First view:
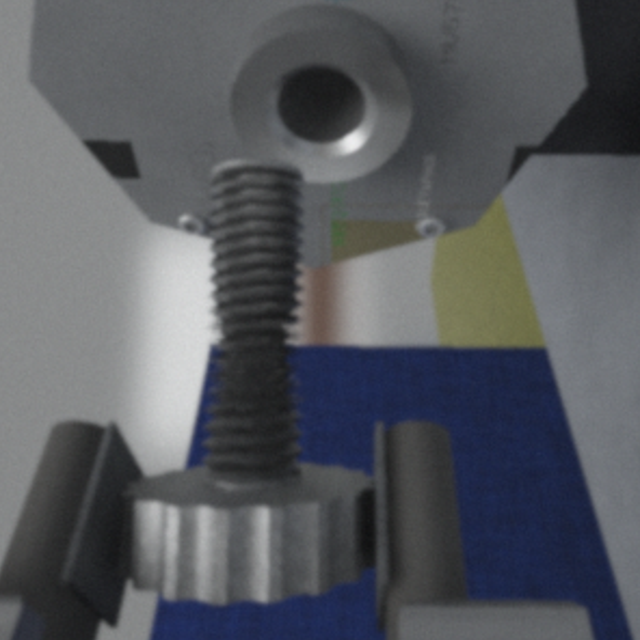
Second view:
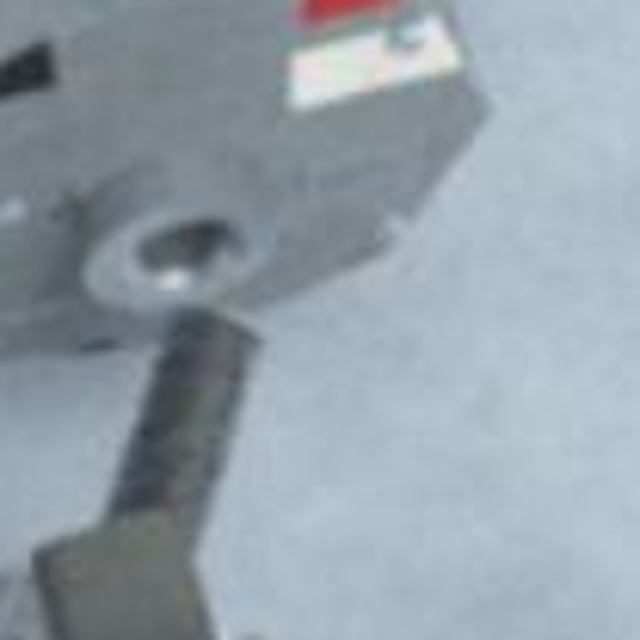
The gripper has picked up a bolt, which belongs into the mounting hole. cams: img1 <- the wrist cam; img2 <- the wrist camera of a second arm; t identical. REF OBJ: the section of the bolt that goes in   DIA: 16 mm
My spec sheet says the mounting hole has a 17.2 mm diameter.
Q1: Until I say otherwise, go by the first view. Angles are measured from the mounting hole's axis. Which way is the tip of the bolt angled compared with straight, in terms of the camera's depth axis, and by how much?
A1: Toward the camera, 33°
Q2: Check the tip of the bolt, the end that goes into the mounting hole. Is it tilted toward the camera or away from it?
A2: Toward the camera
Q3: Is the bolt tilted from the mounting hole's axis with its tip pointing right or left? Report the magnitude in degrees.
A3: left, 5 degrees
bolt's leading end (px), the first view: (258, 172)
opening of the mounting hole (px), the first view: (321, 113)
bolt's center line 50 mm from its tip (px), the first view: (253, 482)
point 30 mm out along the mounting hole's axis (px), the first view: (315, 222)
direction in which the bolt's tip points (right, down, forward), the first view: [-0.01, -0.98, 0.18]
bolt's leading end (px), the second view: (220, 325)
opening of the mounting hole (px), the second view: (185, 255)
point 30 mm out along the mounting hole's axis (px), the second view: (235, 415)
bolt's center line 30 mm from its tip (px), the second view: (161, 497)
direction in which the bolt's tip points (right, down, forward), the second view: [0.28, -0.91, 0.30]
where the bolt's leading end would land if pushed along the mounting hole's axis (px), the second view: (187, 223)
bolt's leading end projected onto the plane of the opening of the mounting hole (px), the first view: (268, 108)
